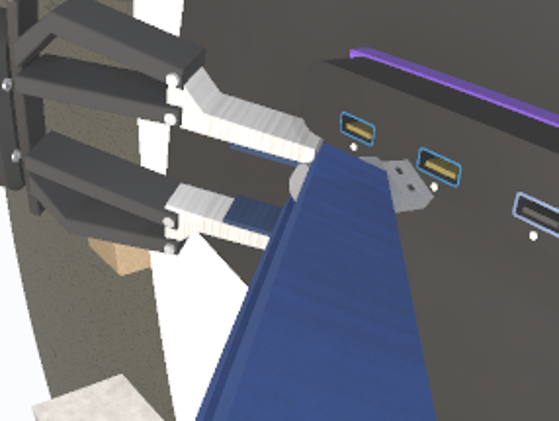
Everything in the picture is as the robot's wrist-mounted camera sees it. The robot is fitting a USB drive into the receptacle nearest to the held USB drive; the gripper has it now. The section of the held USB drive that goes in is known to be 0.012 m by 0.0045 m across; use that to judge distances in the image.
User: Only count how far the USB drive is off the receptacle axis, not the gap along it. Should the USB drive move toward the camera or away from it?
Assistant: toward
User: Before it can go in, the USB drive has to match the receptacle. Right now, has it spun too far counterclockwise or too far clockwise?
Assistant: clockwise
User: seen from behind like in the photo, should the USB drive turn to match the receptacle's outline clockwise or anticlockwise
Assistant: anticlockwise
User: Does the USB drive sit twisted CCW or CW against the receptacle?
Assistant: It sits twisted 26° CW.
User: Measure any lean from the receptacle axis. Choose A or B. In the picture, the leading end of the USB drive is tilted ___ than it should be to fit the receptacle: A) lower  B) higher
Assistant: A
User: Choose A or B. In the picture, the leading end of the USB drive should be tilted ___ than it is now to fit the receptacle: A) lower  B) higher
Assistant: B
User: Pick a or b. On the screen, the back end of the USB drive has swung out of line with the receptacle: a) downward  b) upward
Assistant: b
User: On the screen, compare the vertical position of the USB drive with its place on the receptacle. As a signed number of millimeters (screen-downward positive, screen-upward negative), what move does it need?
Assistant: -2 mm
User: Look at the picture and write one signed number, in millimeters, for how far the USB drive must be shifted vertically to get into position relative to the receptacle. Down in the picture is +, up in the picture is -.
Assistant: -2 mm
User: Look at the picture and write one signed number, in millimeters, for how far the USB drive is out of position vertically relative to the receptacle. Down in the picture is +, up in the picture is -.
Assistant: +2 mm
